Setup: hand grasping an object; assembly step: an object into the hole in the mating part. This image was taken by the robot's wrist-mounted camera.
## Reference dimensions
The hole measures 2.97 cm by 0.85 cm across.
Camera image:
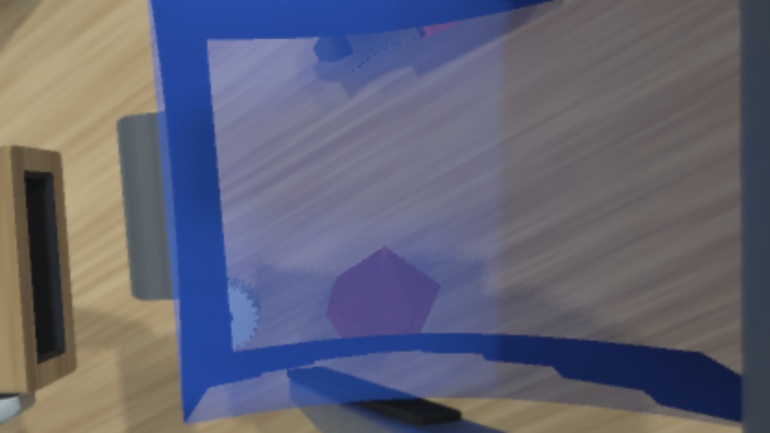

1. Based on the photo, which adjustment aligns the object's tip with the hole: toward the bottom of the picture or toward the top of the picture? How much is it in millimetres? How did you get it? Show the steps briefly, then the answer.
Tip at (131, 207), hole at (45, 264)
Gap along the axis ≈ 15.2 mm
Pushed straight in, it lands at (49, 214)
Its miss has a component of 49.7 px toward the top of the picture
Scale that way ≈ 5.83 px/mm
Offset = 49.7 / 5.83 = 8.5 mm
So: Down, 8.5 mm

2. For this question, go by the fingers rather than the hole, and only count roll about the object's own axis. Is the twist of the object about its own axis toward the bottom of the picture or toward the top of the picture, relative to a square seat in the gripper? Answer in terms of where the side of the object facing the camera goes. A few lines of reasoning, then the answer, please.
Across its tip, its midline runs from (123, 122) to (138, 291)
Square in the fingers, that would run from (125, 123) to (137, 292)
So it's rolled about 3° toward the bottom of the picture
So: Down

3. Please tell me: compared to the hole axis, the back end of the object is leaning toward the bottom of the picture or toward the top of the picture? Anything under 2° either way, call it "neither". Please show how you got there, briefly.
Tip at (131, 207)
50 mm back along its center line: (469, 182)
If it were straight, that would be at (471, 178)
The difference has a component of 3.1 px toward the bottom of the picture
At about 7.2 px/mm, that's 3.1 / 7.2 = 0.4 mm
Its back end leans asin(0.4 / 50) = 0° that way
So: neither

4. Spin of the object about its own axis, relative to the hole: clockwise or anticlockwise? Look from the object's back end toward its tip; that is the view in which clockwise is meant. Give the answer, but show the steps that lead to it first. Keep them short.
Across its tip, its midline runs from (123, 122) to (138, 291)
Matched to the hole, that would run from (125, 123) to (137, 292)
So it's rolled about 4° anticlockwise
So: Anticlockwise

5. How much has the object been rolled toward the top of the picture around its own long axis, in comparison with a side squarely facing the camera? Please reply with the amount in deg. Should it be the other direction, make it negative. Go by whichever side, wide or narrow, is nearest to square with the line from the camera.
-3

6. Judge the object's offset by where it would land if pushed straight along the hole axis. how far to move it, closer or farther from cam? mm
closer, 2.7 mm

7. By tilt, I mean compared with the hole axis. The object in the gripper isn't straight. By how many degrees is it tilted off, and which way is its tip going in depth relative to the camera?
3°, tip toward the camera

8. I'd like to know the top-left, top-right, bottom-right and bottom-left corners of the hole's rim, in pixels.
(27, 176), (50, 178), (63, 347), (39, 357)

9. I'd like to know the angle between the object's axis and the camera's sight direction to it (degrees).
72°

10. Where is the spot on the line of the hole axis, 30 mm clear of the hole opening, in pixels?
(219, 255)

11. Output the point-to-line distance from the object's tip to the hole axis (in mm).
8.9 mm
